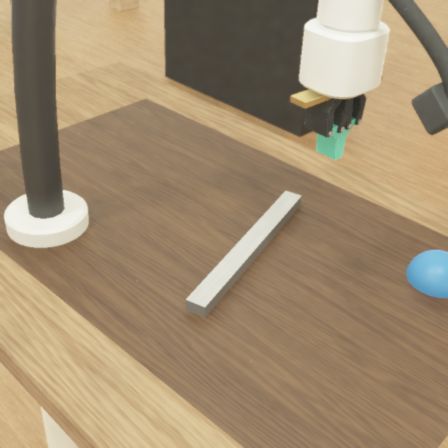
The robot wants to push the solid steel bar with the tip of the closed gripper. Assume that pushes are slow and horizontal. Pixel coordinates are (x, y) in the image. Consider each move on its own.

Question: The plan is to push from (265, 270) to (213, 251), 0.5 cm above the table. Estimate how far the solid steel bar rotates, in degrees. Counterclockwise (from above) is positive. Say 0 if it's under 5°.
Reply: -26

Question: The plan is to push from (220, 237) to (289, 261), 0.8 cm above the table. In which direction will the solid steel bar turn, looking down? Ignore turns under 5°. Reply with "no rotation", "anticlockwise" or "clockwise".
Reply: anticlockwise

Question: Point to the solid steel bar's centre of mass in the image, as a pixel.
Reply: (250, 246)

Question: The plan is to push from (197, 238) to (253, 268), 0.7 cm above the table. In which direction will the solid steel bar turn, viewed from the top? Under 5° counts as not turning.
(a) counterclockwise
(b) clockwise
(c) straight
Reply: a

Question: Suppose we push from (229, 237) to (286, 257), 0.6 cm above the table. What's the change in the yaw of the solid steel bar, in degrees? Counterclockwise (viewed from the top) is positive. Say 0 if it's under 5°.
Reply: -20
